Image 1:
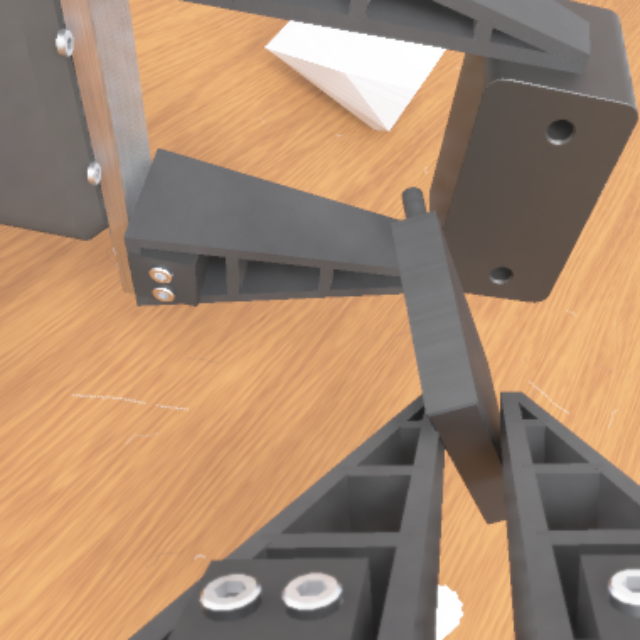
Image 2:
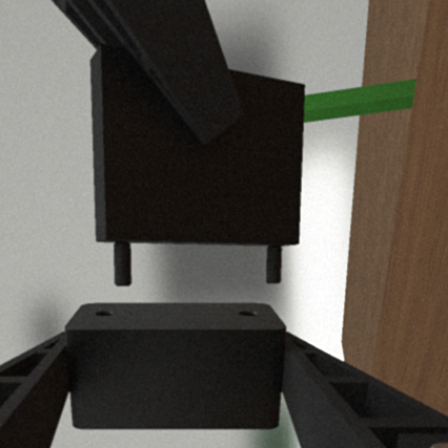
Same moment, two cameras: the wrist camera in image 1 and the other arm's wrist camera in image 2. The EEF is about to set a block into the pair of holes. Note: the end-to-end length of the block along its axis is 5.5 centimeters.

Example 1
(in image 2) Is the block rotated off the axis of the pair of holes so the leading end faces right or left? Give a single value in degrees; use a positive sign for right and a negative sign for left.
+1

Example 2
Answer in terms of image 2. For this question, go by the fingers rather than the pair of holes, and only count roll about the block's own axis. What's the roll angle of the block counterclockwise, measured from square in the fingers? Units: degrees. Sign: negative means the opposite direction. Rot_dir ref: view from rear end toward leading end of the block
+11

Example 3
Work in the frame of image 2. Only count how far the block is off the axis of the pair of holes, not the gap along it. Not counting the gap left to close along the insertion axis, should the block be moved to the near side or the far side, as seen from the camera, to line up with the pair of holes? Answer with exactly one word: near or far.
far

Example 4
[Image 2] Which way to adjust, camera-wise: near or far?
Far.

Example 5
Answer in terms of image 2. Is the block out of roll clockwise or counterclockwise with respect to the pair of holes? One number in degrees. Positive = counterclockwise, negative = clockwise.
+25

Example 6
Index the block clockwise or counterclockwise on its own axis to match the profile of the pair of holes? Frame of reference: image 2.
clockwise

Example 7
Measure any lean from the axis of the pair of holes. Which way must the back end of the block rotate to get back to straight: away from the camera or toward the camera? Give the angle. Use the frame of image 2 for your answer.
Toward the camera, 10°

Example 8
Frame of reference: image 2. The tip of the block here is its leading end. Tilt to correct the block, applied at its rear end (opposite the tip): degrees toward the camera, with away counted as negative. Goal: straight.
10°

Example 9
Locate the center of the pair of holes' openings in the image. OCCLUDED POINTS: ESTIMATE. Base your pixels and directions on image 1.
[527, 211]

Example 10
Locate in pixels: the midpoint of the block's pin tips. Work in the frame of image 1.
[437, 262]

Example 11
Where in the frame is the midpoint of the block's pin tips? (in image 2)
[203, 284]

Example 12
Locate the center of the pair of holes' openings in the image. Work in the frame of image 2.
[176, 313]

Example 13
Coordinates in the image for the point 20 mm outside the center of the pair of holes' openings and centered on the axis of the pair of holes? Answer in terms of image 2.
[176, 251]

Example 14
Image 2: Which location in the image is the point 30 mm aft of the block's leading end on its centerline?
[204, 172]

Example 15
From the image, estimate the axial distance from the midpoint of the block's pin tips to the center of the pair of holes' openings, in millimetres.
13.5 mm

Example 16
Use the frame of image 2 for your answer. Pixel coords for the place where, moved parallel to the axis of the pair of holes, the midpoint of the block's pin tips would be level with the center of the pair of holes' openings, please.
[202, 331]

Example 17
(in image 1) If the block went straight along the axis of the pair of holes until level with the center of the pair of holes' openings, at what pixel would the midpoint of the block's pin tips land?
[438, 220]

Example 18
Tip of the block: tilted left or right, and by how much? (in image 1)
Left by 10°

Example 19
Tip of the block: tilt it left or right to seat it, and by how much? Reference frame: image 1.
Right by 10°
